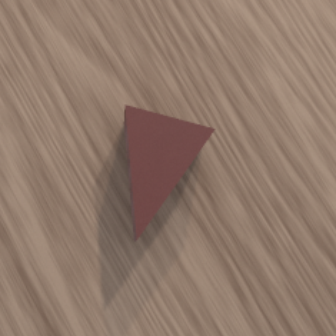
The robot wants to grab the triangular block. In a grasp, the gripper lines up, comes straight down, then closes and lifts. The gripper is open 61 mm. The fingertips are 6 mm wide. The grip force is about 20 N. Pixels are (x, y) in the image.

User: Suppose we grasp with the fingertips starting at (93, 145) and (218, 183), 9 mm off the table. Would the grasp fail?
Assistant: No
